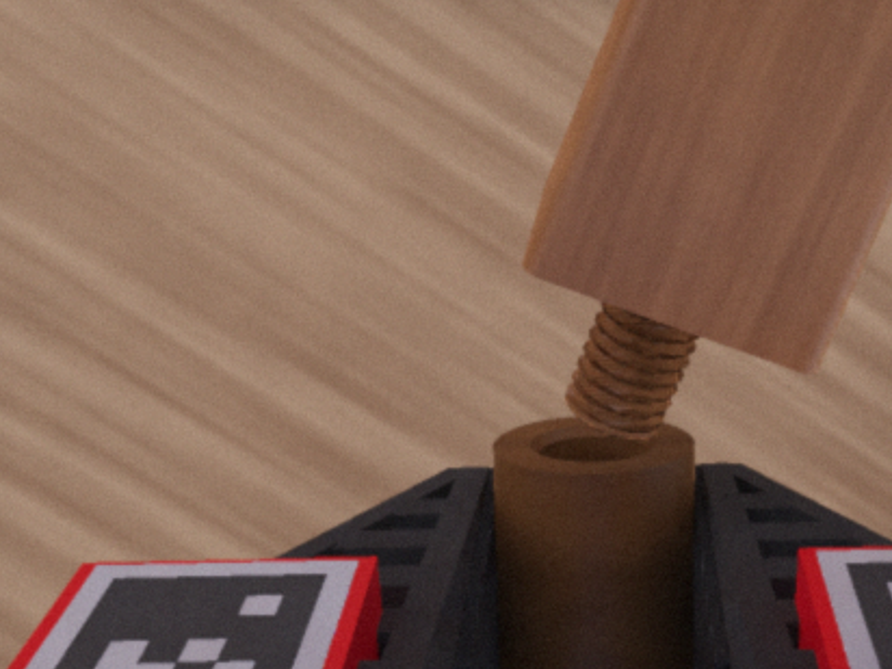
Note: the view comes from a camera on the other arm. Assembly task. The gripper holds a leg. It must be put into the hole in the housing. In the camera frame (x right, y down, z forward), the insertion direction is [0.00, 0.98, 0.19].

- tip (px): (611, 414)
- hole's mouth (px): (594, 442)
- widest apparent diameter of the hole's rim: 109 px
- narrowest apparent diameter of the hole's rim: 32 px
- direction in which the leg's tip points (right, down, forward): [-0.37, 0.87, 0.34]
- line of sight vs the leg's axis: 65 deg
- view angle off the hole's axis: 73 deg
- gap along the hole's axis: 4 mm
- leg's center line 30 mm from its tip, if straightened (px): (607, 12)
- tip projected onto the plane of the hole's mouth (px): (611, 458)
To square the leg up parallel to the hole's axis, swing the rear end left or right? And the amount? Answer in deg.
left, 21 deg
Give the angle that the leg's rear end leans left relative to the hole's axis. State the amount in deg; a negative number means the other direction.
-21
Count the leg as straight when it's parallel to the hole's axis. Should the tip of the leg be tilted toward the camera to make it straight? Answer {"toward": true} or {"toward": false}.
{"toward": true}
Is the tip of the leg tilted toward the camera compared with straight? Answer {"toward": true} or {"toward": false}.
{"toward": false}
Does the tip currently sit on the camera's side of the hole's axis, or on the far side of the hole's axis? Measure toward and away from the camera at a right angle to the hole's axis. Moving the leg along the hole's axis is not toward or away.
camera's side
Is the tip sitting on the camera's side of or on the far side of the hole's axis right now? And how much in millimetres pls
camera's side, 4 mm
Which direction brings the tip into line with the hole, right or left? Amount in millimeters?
left, 1 mm
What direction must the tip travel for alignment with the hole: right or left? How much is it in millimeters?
left, 1 mm
